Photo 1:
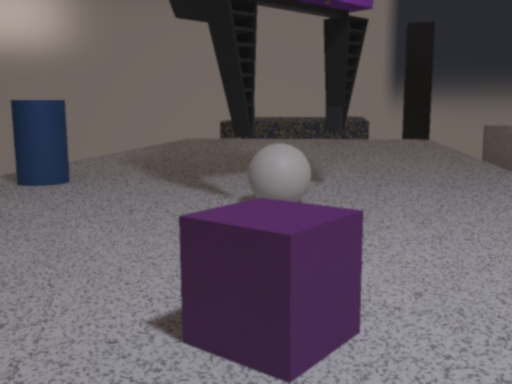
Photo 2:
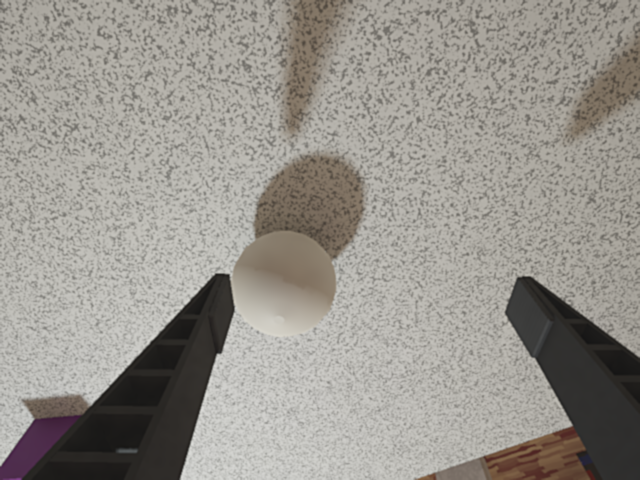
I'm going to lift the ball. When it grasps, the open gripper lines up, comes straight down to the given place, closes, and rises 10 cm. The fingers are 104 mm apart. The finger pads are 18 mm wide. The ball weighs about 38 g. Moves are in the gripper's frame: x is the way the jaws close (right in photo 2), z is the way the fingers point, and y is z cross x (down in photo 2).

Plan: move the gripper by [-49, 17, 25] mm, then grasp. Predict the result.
It's held firmly, and lifts cleanly.

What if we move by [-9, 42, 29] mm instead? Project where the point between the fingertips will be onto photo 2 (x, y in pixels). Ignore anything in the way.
[340, 320]

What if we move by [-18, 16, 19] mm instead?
[323, 293]
